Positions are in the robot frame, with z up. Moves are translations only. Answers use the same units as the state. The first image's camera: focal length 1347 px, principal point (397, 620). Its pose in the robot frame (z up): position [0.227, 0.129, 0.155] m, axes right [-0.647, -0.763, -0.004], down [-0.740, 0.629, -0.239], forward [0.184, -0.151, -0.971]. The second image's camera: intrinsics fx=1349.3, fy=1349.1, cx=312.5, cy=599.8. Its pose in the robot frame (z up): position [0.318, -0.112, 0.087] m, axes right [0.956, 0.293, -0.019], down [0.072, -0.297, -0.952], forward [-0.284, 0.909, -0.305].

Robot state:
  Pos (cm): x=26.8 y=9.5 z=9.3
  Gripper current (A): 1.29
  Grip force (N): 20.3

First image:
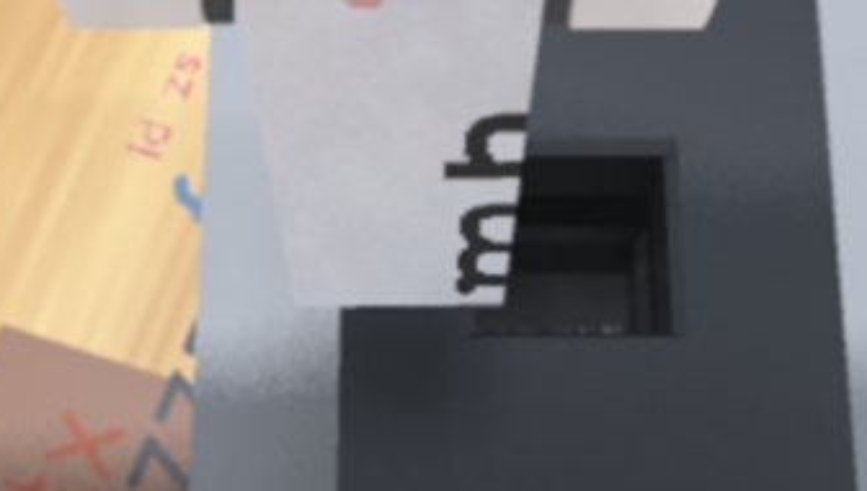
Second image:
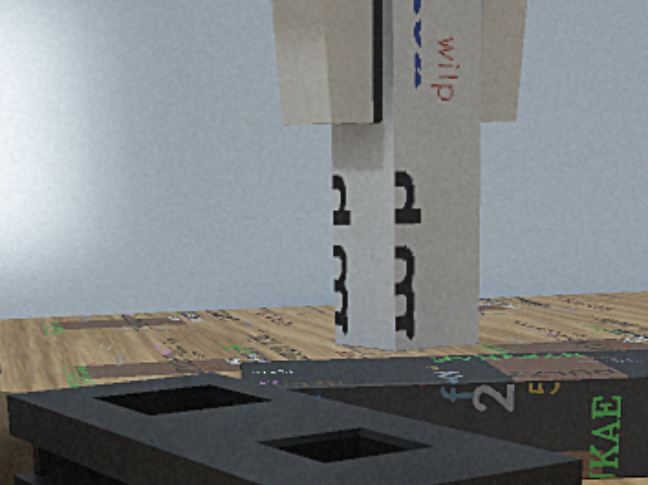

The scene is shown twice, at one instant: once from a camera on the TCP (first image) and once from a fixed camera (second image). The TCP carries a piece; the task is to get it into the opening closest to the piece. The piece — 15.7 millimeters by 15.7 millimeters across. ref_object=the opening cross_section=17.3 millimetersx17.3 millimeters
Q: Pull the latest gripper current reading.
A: 1.29 A
